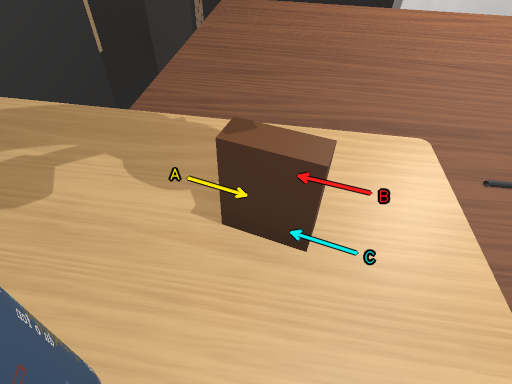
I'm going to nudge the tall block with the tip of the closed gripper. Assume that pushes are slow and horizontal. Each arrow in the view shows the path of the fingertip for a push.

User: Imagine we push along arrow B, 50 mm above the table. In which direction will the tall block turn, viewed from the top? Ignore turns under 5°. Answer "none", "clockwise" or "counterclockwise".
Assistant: none
